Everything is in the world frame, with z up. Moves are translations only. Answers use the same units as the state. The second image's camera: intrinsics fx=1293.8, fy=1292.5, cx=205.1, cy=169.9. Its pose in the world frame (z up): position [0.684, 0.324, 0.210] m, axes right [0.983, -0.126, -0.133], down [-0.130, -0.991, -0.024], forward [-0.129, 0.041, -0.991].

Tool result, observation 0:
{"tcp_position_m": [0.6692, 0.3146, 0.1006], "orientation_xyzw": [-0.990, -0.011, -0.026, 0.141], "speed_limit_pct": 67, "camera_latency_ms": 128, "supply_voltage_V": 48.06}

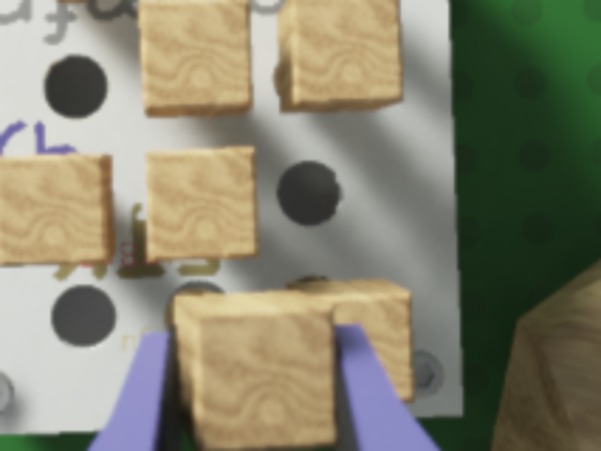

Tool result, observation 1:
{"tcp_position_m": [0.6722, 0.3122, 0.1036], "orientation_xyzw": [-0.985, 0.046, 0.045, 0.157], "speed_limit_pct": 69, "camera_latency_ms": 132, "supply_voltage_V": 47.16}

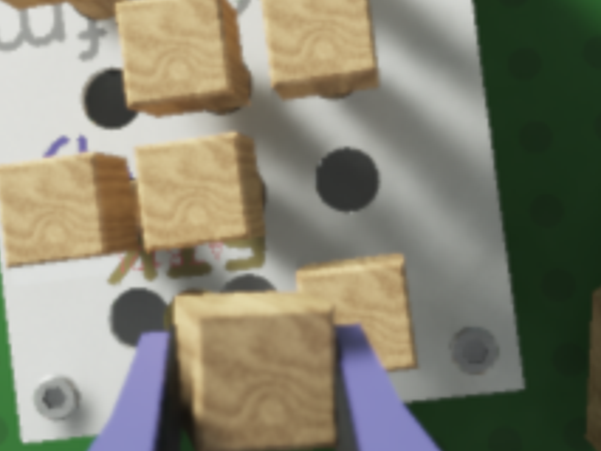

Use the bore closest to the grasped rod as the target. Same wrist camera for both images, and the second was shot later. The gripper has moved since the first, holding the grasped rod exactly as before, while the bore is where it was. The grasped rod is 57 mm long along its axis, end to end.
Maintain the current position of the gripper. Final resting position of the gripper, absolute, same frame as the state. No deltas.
[0.6722, 0.3122, 0.1036]
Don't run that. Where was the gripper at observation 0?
[0.6692, 0.3146, 0.1006]
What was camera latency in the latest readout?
132 ms
